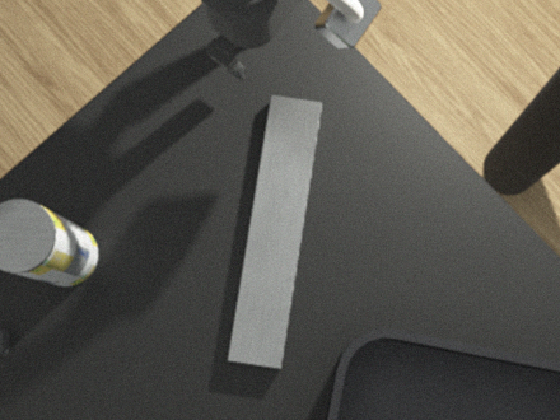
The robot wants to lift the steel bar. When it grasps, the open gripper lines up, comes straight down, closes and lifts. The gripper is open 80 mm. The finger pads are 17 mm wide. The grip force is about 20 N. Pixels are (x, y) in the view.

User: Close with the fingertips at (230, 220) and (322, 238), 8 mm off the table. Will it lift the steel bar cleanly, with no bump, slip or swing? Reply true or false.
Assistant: true
